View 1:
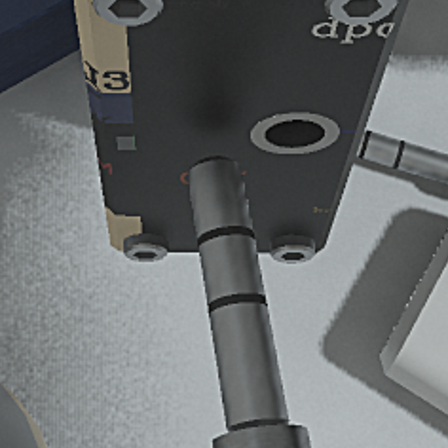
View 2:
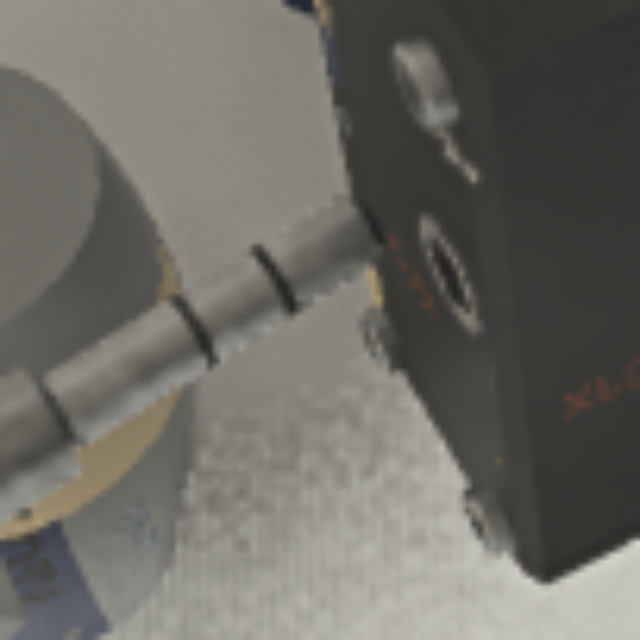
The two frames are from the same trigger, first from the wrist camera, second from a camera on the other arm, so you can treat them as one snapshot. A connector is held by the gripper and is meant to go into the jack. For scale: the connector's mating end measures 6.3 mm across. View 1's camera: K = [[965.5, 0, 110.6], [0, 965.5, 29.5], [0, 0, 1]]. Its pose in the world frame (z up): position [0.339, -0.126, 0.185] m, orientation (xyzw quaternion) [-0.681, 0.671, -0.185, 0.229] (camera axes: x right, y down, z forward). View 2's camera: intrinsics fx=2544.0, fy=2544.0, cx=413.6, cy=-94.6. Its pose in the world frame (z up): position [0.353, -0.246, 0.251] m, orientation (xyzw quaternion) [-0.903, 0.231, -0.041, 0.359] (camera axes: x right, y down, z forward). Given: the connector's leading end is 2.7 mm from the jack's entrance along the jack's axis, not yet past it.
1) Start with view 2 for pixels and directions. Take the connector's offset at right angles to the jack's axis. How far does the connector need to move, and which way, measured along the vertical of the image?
7 mm toward the bottom

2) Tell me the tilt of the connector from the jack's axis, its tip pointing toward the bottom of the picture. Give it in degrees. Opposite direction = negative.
-6.5

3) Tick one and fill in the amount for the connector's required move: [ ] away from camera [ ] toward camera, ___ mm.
Toward camera, 7 mm

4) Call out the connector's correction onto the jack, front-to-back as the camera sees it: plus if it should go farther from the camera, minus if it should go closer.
-7 mm

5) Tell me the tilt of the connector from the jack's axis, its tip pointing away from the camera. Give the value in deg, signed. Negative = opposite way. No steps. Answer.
+3.5

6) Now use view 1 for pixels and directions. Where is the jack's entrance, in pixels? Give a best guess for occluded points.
(294, 133)

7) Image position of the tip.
(212, 164)

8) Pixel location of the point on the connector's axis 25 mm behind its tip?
(250, 384)

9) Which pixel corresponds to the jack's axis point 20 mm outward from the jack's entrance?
(309, 304)

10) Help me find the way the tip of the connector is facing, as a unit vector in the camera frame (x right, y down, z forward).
[-0.10, -0.83, 0.55]

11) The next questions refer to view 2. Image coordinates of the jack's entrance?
(449, 274)

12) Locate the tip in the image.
(369, 222)

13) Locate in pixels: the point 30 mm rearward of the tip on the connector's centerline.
(49, 419)

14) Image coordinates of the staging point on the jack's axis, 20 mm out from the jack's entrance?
(218, 385)

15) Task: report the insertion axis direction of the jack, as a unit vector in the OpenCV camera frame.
[0.89, -0.39, 0.24]

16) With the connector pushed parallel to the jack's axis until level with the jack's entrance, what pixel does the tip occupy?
(399, 208)

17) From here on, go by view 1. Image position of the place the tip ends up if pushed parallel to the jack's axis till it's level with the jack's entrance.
(212, 143)
